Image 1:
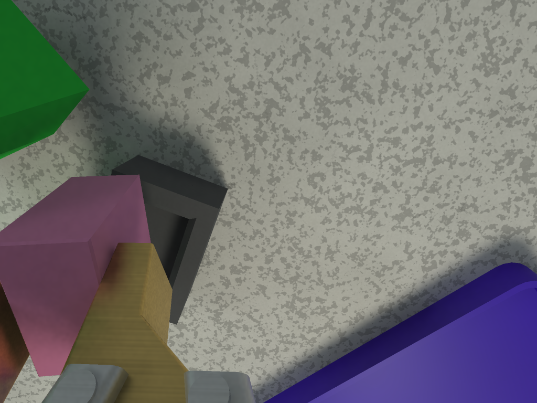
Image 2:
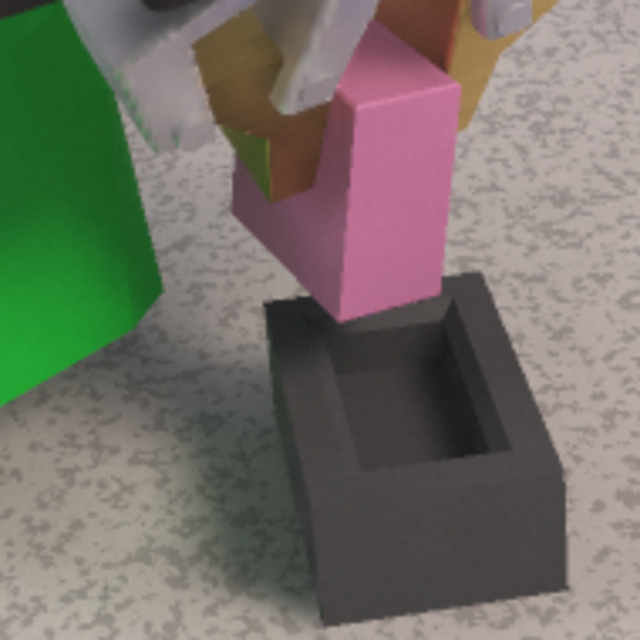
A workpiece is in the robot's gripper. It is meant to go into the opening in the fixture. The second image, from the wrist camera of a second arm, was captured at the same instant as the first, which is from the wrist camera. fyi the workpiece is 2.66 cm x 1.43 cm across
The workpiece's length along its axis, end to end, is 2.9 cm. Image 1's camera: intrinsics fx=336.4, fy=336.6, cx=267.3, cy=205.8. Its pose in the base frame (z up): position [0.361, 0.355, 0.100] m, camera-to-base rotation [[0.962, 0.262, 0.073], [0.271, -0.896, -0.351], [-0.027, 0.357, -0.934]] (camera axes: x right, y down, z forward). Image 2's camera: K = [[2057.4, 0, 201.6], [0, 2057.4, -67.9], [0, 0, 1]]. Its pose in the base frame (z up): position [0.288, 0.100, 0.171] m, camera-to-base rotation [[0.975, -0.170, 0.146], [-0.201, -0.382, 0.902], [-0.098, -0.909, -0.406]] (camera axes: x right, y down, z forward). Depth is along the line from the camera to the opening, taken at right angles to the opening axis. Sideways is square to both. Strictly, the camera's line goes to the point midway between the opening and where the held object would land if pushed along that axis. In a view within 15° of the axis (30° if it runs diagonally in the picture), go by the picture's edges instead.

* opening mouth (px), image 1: (147, 254)
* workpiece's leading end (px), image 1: (117, 228)
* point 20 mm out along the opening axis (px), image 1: (115, 297)
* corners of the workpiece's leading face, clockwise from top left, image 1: (72, 176), (139, 174), (156, 273), (98, 277)
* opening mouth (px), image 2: (403, 380)
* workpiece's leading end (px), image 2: (332, 255)
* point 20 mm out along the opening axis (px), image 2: (393, 240)
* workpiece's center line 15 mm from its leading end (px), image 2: (340, 149)
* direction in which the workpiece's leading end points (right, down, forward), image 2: [-0.04, 0.92, 0.40]
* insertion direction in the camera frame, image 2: [0.10, 0.91, 0.41]
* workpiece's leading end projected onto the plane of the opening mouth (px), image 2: (338, 331)
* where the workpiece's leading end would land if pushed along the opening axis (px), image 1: (136, 210)

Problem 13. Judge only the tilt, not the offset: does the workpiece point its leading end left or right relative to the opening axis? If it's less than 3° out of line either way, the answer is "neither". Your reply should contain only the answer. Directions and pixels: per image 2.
left

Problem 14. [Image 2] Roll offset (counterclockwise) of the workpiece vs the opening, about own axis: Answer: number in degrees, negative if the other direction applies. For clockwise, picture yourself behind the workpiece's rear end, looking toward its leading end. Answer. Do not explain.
22

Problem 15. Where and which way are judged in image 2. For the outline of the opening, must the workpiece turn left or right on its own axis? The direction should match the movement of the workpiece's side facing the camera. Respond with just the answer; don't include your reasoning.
left

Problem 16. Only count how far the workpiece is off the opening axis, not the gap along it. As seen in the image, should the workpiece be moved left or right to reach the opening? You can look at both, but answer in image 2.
Right

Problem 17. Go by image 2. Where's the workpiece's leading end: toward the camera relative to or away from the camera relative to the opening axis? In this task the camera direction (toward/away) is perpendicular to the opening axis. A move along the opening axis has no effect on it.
away

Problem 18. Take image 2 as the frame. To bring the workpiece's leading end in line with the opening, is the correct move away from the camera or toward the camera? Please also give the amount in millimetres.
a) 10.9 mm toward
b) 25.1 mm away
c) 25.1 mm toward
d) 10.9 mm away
a

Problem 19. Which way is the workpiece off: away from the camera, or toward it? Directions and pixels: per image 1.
toward

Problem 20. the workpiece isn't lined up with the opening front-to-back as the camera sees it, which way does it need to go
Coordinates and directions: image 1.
back, away from the camera
